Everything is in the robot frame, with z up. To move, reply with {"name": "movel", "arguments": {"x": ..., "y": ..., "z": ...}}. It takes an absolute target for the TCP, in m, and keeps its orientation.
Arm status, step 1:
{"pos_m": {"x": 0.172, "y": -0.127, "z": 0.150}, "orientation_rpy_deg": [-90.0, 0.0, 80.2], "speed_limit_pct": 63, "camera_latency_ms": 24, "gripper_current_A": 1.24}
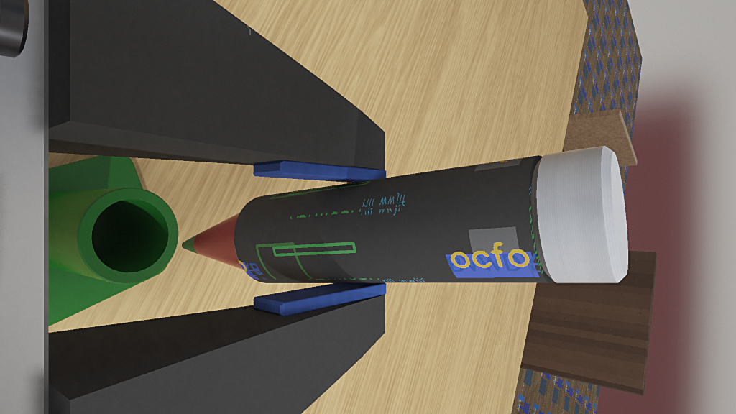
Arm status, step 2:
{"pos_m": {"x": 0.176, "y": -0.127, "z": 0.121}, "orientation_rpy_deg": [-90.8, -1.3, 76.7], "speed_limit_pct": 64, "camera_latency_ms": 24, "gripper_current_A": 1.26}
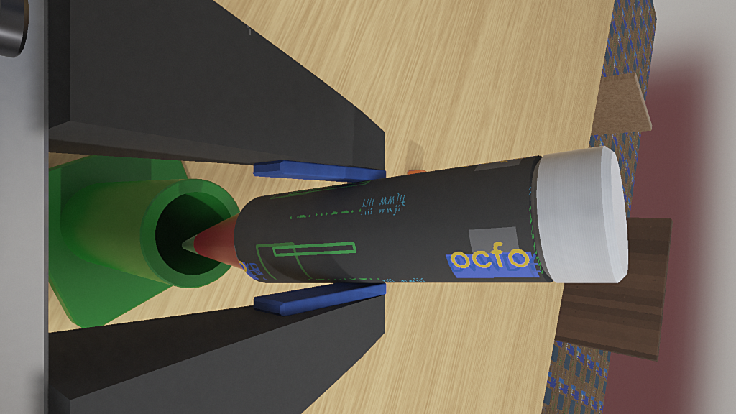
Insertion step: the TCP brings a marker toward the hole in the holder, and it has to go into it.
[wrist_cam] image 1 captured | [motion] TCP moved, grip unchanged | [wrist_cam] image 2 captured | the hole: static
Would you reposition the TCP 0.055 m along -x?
{"name": "movel", "arguments": {"x": 0.121, "y": -0.127, "z": 0.121}}
